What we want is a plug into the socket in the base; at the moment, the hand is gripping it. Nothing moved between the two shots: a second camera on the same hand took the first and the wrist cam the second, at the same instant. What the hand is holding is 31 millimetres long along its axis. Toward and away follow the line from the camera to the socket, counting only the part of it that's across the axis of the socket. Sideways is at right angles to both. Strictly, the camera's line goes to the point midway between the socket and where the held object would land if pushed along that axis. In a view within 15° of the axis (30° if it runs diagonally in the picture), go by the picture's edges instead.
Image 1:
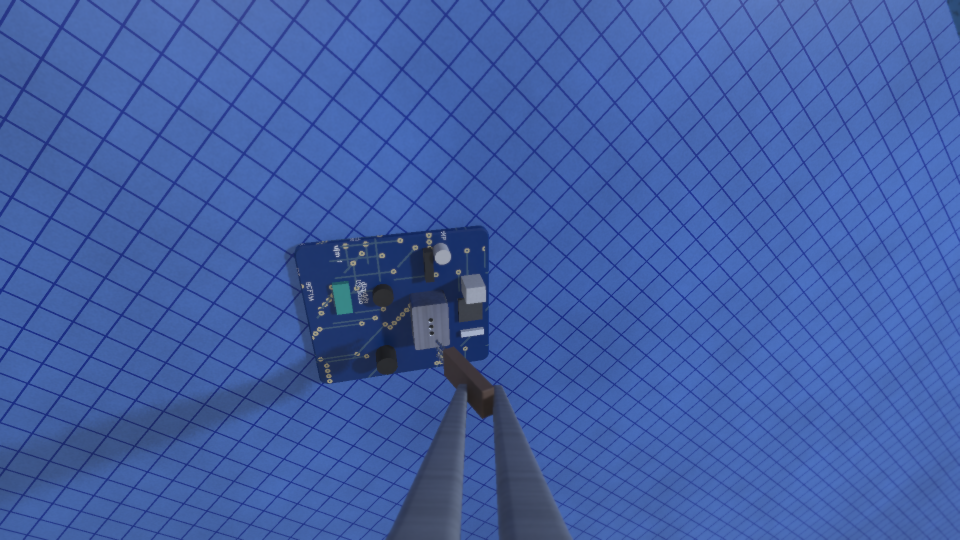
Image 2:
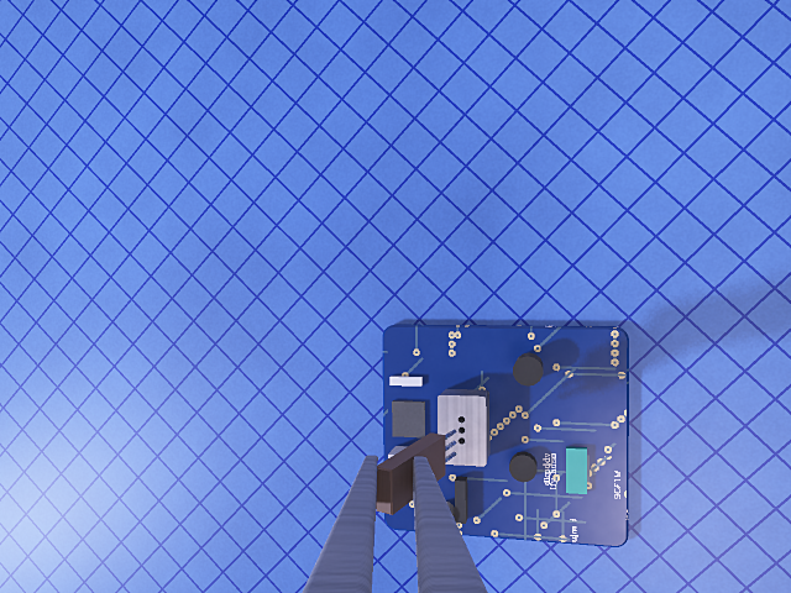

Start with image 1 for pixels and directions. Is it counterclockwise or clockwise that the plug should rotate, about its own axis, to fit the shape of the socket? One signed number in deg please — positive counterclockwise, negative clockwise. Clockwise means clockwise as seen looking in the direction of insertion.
2
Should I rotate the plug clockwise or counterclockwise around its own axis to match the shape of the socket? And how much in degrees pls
2 deg counterclockwise
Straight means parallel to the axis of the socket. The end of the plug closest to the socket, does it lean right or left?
It leans left.
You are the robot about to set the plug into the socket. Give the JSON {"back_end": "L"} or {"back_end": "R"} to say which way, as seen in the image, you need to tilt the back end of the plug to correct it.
{"back_end": "L"}
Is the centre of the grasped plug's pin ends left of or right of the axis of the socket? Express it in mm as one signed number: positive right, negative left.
0.0
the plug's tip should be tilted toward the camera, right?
yes
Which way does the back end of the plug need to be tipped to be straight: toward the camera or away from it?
The back end needs to be tipped away from the camera.
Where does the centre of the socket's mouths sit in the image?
(431, 327)
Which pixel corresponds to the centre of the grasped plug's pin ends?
(437, 348)
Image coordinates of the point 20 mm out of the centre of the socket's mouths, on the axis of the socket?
(441, 365)
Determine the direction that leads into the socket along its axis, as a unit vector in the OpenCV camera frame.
[-0.23, -0.46, 0.86]
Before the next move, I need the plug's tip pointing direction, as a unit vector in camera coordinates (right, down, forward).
[-0.50, -0.34, 0.80]
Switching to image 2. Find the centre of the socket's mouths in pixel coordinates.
(461, 430)
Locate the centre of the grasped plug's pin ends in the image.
(454, 442)
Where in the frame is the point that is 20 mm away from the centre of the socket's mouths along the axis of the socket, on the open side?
(448, 452)
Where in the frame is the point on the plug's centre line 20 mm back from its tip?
(411, 472)
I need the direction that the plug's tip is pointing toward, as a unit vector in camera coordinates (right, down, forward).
[0.50, -0.11, 0.86]
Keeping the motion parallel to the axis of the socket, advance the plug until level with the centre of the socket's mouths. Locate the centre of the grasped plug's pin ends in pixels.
(461, 430)
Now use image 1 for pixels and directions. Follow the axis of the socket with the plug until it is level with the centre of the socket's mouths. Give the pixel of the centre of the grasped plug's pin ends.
(431, 326)
